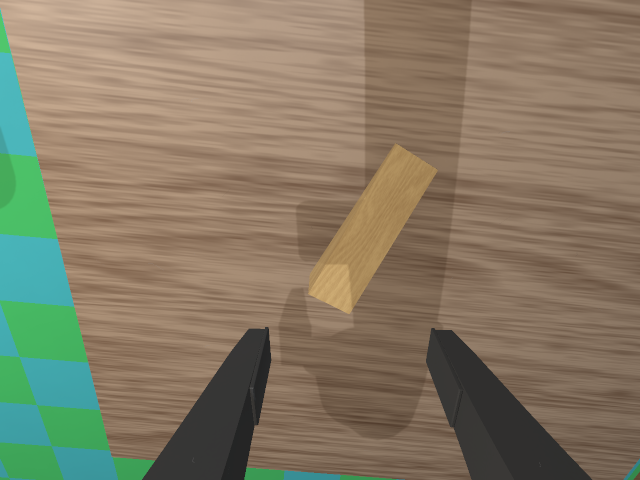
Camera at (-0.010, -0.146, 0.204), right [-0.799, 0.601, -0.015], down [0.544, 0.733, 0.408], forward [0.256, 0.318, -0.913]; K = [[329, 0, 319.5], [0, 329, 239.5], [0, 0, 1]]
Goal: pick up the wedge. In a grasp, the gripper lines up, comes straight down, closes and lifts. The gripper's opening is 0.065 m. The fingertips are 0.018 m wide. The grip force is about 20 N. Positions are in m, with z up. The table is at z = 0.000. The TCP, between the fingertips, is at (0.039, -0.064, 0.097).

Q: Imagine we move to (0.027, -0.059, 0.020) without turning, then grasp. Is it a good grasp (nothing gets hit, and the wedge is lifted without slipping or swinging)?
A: No.

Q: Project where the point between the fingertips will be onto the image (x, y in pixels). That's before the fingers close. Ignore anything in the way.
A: (360, 253)
